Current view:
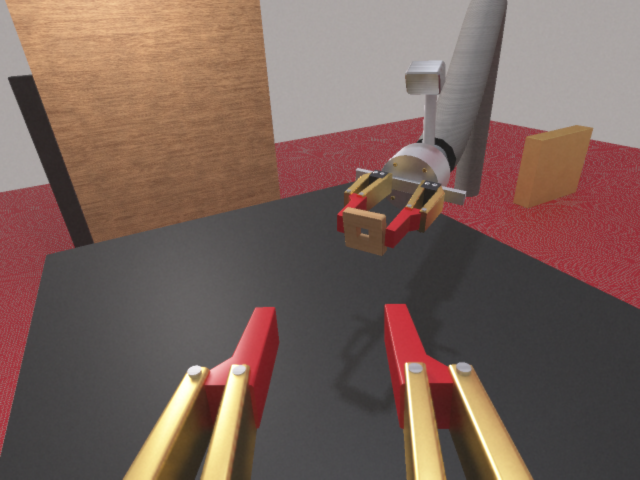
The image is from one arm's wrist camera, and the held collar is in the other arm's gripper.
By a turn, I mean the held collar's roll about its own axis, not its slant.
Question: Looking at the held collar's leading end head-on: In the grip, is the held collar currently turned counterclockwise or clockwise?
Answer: Counterclockwise
